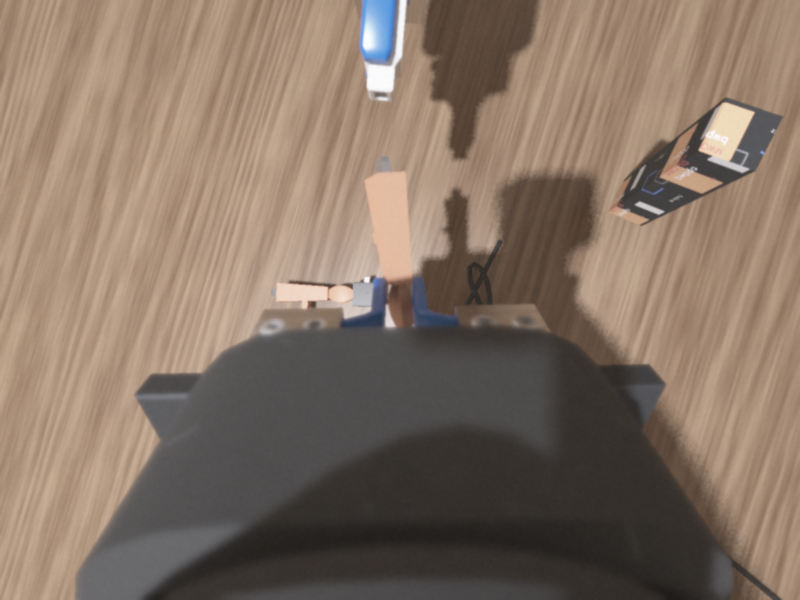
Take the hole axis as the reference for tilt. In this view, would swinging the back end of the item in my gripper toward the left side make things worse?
No
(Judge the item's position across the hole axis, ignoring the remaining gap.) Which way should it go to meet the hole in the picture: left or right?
Left
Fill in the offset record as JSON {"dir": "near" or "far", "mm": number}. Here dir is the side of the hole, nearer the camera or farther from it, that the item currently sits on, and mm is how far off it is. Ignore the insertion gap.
{"dir": "far", "mm": 3.1}
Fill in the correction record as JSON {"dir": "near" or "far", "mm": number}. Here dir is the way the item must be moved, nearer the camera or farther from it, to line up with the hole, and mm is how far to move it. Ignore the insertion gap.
{"dir": "near", "mm": 3.1}
